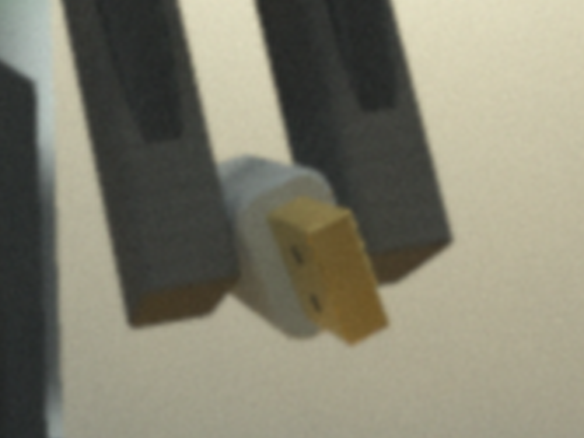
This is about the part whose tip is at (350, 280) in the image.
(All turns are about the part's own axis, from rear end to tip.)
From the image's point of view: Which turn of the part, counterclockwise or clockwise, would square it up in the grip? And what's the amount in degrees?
17 deg clockwise
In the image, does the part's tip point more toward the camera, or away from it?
Toward
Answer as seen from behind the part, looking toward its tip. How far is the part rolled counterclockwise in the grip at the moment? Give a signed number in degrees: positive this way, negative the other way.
-17
